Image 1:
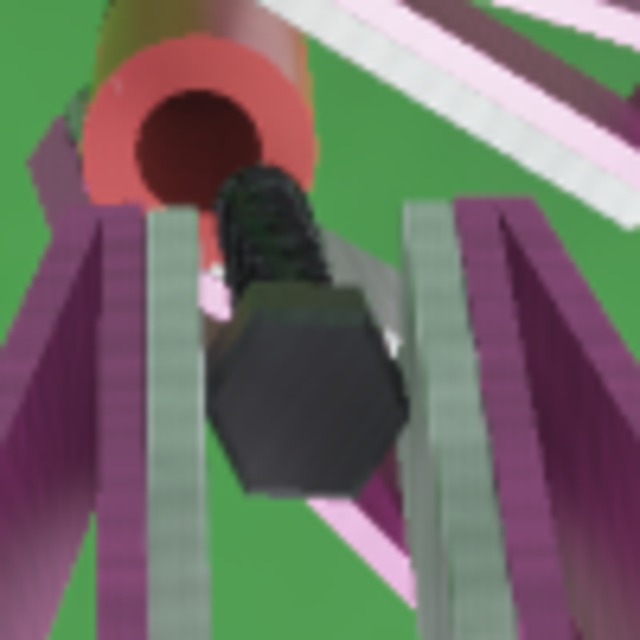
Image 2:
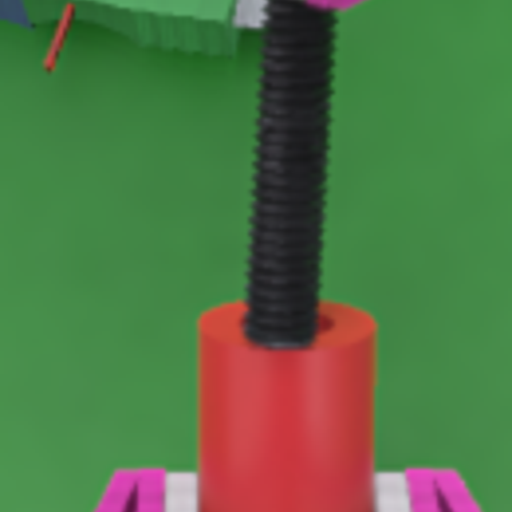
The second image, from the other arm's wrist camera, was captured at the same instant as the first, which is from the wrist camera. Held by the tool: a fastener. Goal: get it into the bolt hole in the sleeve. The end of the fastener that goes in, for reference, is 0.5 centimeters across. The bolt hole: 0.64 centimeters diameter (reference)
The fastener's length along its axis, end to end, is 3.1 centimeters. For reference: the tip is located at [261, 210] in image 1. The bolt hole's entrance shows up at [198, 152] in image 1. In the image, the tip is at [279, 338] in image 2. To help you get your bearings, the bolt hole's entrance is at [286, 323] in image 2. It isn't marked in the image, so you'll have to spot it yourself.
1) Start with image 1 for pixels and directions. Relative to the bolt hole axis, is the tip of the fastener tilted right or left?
left

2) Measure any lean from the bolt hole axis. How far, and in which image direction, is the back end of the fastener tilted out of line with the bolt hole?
3° to the right

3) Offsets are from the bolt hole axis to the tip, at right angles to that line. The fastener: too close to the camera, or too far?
Too far

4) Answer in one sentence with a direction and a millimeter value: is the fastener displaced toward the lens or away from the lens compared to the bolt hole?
It is displaced 2.9 mm away from the lens.

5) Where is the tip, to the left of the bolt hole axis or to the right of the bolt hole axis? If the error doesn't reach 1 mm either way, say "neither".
right

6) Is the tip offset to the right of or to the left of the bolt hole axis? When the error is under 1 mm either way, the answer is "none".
right

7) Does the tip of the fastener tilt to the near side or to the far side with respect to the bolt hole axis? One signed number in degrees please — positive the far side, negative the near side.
2

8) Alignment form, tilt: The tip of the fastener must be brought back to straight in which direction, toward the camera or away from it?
The tip must be brought back 2° toward the camera.

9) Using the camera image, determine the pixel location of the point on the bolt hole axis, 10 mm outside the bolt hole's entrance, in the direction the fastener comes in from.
[196, 210]

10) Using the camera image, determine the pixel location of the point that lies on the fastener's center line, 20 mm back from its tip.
[288, 327]

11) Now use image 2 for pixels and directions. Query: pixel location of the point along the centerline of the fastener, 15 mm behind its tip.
[294, 108]

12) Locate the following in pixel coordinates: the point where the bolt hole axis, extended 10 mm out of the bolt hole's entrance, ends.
[287, 174]

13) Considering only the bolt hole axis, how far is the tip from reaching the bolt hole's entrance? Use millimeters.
0.3 mm

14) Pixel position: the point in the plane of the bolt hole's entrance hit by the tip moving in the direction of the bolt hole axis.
[279, 342]

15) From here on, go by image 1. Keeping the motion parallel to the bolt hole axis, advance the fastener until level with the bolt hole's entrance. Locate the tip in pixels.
[261, 208]
